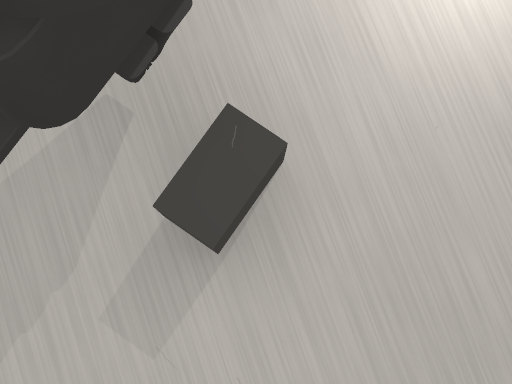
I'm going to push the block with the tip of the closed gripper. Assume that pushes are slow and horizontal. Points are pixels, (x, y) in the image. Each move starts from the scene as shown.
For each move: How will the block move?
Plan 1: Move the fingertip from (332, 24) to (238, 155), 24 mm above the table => It slides along with almost no turn.
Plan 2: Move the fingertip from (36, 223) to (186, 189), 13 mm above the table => It slides, and turns counterclockwise by about 20° (seen from above).
